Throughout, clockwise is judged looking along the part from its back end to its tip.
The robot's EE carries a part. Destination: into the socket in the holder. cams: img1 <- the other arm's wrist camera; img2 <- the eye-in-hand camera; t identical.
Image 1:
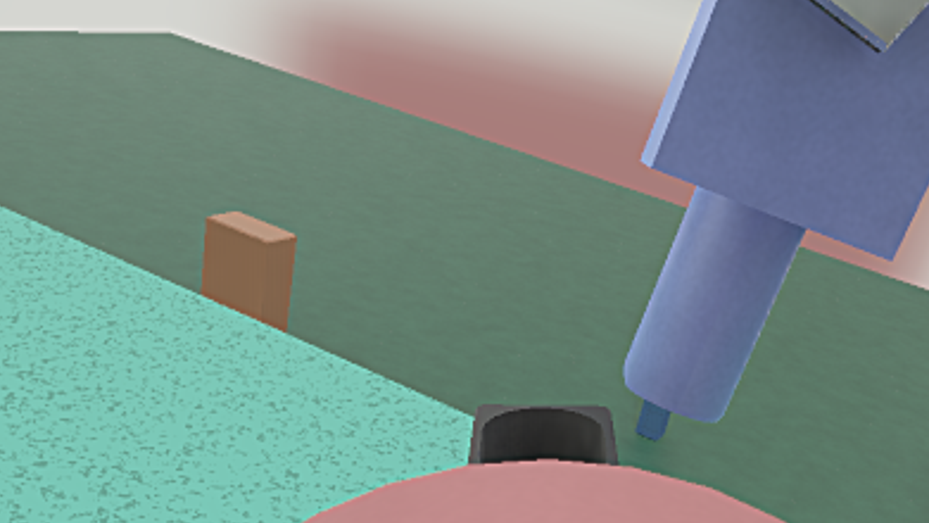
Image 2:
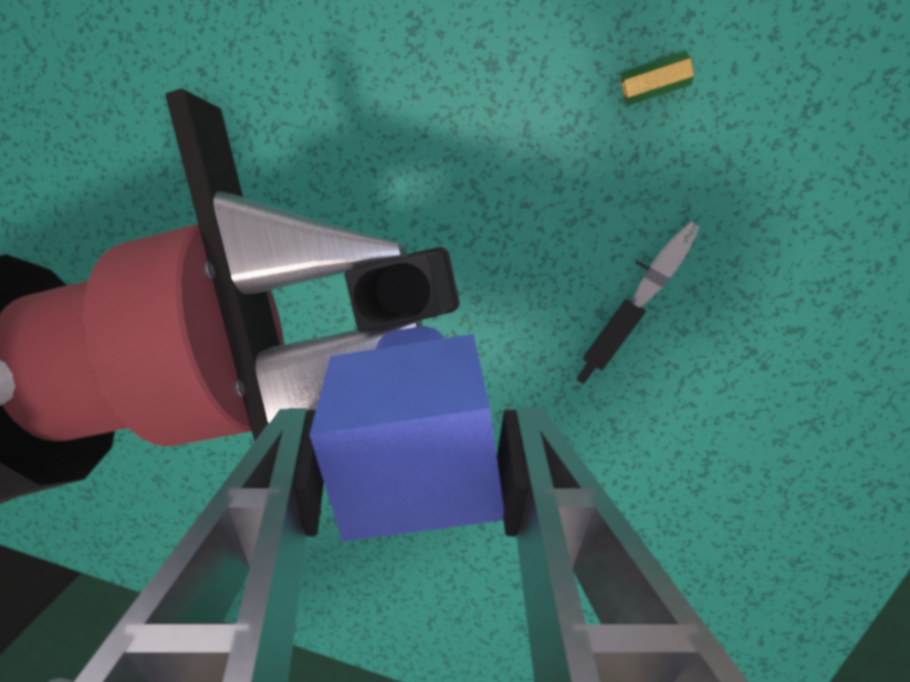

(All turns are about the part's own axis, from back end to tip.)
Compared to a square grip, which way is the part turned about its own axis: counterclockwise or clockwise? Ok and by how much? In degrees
counterclockwise, 10°
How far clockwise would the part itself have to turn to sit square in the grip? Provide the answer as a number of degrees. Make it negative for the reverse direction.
10
